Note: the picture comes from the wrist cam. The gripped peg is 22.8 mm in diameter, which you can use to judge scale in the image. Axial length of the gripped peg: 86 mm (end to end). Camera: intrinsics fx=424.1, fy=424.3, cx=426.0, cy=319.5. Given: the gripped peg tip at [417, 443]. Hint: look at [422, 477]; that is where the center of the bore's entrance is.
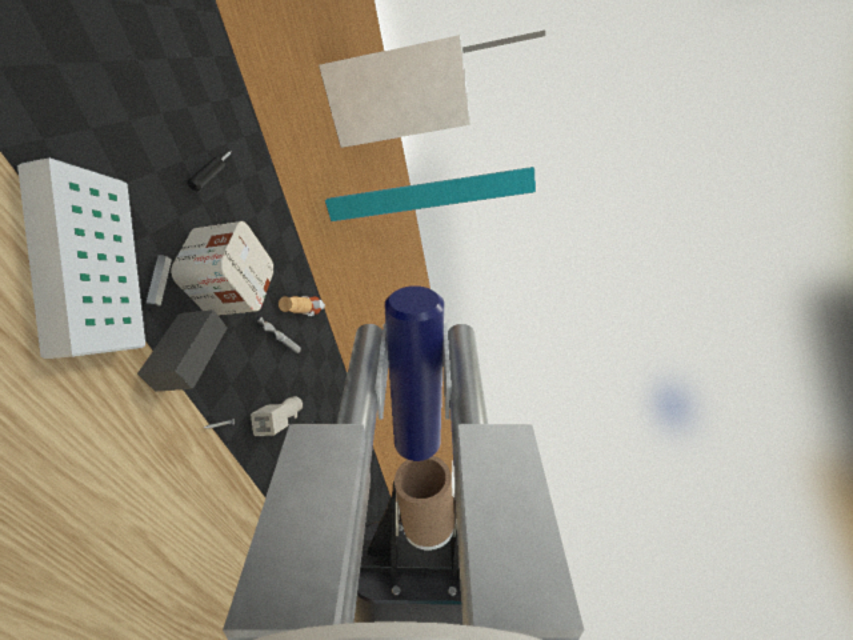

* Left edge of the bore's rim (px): [399, 481]
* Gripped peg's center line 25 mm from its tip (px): [416, 409]
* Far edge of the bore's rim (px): [420, 458]
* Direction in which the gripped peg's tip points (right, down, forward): [0.00, 0.80, 0.60]
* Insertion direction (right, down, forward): [0.08, 0.83, 0.55]
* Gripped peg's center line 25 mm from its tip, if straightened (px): [412, 407]
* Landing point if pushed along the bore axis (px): [422, 478]
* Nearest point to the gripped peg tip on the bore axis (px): [417, 443]

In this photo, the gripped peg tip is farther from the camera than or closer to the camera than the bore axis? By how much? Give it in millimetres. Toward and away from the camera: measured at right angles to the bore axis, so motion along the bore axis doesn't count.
0.2 mm closer

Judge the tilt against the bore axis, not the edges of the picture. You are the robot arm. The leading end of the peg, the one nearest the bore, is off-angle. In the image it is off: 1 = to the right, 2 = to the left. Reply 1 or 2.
2

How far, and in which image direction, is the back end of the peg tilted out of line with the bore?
4° to the right

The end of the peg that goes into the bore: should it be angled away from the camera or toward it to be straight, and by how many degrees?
Toward the camera, 3°

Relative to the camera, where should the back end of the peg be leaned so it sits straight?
Away from the camera
